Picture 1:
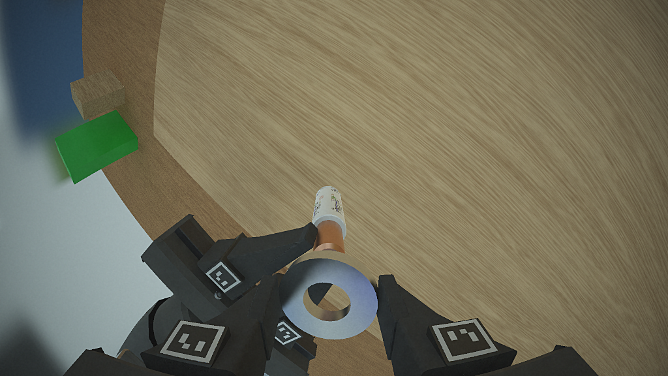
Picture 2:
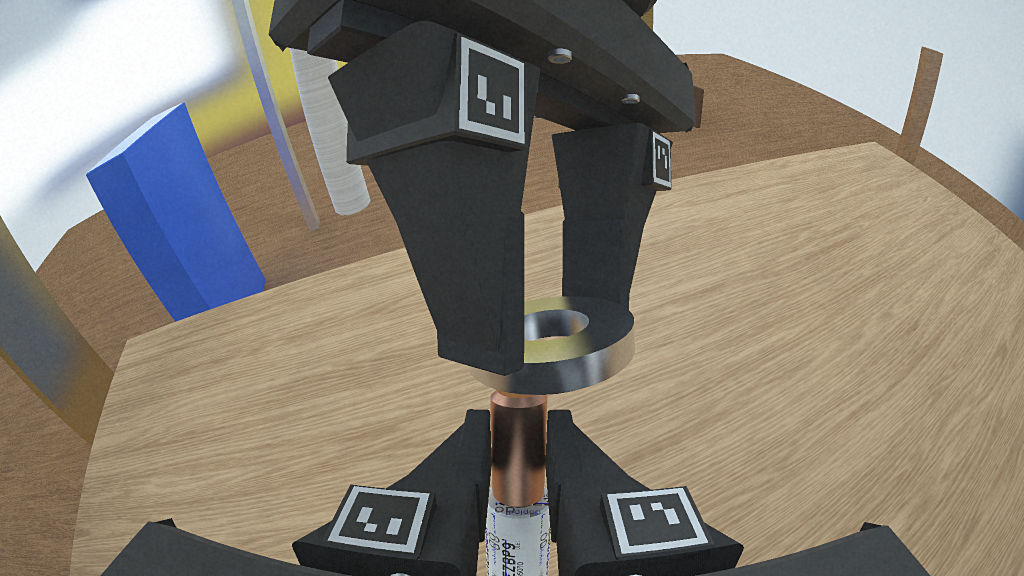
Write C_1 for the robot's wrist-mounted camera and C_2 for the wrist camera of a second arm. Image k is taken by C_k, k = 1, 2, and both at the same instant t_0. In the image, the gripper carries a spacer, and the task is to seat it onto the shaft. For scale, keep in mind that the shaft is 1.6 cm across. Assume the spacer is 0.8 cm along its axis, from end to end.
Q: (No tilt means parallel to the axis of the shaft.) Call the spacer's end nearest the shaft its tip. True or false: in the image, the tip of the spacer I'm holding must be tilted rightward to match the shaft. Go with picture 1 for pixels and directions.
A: False
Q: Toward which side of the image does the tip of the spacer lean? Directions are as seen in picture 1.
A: Right
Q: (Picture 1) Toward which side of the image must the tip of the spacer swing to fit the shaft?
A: Left
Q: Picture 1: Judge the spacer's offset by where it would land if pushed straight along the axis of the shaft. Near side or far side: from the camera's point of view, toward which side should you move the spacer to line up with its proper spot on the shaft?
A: Near side
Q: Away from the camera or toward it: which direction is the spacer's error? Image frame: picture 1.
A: Away from the camera.
